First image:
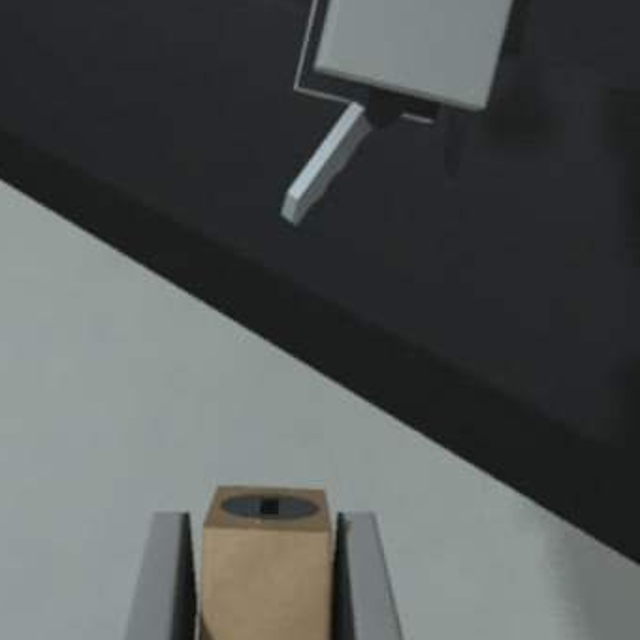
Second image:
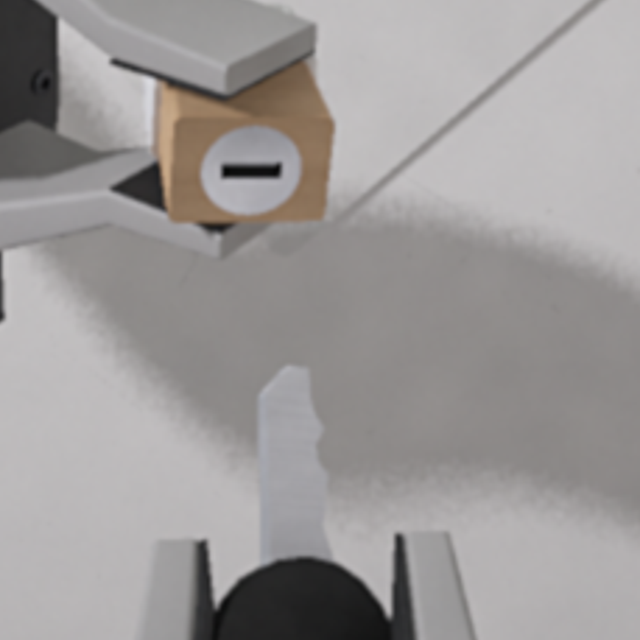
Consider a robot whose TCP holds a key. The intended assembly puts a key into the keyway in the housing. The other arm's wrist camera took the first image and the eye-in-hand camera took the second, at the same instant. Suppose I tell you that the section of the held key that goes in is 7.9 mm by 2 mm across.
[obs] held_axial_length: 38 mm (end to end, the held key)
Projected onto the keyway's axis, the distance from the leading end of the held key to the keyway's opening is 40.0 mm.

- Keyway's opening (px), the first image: (269, 506)
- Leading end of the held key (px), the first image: (288, 219)
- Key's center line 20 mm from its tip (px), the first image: (367, 110)
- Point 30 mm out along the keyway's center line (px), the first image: (275, 288)
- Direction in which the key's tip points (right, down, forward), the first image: [-0.59, 0.81, -0.06]
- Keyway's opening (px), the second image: (251, 170)
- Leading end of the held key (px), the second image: (294, 369)
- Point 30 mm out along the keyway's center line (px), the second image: (288, 300)
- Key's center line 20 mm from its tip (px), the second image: (301, 576)
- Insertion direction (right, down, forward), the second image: [-0.16, -0.37, 0.91]
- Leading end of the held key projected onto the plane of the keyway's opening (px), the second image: (244, 181)
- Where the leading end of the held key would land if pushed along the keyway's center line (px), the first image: (281, 508)
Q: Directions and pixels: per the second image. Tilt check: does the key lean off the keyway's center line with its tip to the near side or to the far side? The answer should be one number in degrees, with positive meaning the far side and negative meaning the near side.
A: -32
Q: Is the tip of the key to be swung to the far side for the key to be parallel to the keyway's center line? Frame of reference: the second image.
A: Yes
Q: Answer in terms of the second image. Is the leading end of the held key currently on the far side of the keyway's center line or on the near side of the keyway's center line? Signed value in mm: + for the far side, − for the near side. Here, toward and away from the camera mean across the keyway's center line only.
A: 1.3
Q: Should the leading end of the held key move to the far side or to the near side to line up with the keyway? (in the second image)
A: Near side
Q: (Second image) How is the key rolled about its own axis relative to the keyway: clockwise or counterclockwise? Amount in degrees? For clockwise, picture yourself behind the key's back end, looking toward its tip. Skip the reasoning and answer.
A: Clockwise, 20 degrees
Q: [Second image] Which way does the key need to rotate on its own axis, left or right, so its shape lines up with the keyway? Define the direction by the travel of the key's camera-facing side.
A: Left
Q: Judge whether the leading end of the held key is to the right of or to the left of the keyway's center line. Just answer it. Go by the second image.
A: Left
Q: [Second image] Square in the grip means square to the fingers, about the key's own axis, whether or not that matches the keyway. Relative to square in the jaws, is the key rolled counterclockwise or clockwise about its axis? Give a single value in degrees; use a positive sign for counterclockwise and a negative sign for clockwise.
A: -30
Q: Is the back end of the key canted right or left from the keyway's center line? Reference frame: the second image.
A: Left
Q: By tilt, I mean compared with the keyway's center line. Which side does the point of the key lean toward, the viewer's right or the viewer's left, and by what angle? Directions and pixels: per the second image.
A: The viewer's right, 13°
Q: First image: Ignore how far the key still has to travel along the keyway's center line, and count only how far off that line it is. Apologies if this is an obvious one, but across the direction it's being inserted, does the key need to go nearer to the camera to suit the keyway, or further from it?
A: further
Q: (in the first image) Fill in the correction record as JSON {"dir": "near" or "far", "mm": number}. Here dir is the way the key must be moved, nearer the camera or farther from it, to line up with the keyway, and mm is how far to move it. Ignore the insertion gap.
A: {"dir": "far", "mm": 0.9}
